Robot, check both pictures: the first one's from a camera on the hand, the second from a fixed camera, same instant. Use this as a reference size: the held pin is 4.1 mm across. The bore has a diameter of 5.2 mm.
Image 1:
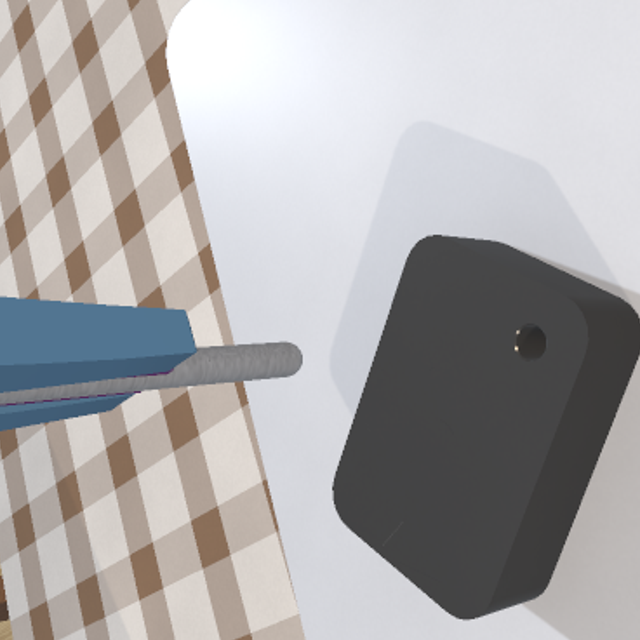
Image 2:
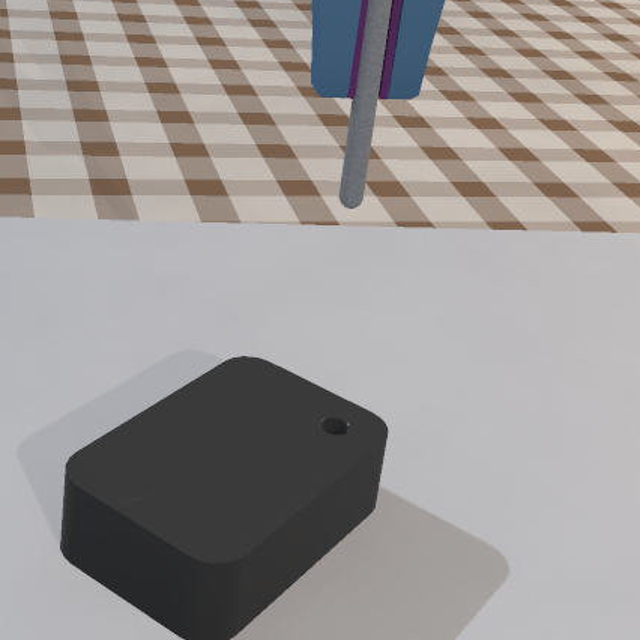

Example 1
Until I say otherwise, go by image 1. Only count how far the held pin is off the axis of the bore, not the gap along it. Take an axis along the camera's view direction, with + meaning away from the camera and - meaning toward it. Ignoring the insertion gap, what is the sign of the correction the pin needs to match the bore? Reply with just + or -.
-
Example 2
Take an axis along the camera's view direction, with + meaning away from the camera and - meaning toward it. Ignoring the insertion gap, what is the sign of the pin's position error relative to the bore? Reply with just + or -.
+
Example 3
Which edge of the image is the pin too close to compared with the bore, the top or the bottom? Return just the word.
bottom
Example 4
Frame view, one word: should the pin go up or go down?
up
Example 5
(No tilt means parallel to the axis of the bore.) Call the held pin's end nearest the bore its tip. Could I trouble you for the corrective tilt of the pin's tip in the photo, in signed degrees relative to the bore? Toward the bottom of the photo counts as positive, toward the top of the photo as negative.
+2°
